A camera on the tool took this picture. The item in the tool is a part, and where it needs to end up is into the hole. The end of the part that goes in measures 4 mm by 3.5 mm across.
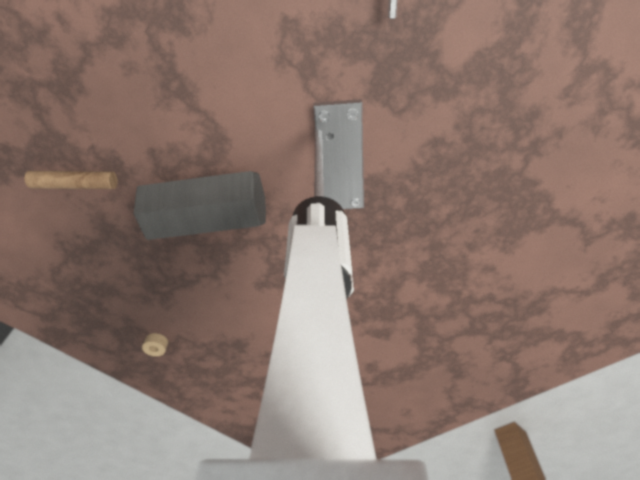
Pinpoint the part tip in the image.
(318, 132)

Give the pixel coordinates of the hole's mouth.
(329, 136)

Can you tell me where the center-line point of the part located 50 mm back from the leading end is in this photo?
(318, 177)

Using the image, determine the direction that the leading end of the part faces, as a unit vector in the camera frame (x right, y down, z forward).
[-0.01, -0.61, 0.79]

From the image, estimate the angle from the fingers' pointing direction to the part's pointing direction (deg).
1 degree

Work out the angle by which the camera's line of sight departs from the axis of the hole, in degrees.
22 degrees

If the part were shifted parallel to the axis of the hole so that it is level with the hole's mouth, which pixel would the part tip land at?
(318, 127)

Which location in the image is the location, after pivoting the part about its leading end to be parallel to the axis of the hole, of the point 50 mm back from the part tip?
(318, 175)

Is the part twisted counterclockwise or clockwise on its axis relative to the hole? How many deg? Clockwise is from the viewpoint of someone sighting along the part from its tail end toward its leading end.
Hard to tell from this view: probably between 20 degrees clockwise and 15 degrees counterclockwise. A closer look or another angle would help.

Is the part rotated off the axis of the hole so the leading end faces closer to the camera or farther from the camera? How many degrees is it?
closer, 1 degree

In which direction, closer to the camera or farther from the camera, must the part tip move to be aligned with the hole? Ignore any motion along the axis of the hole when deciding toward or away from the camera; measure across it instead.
farther

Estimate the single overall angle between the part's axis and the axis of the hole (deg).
1 degree
